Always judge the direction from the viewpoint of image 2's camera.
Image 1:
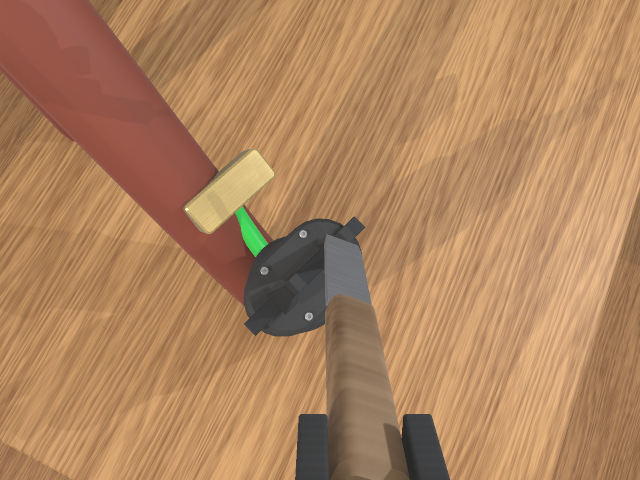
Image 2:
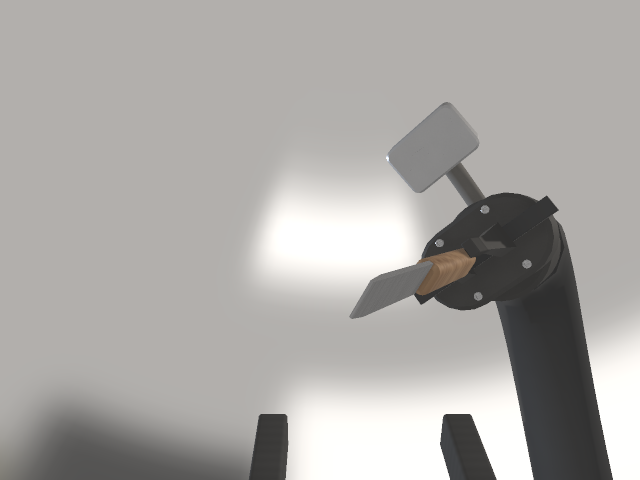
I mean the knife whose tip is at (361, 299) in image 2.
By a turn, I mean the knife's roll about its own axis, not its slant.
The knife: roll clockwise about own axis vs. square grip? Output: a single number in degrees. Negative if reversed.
-21
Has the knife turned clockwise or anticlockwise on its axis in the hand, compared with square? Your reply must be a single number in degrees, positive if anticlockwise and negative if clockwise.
21
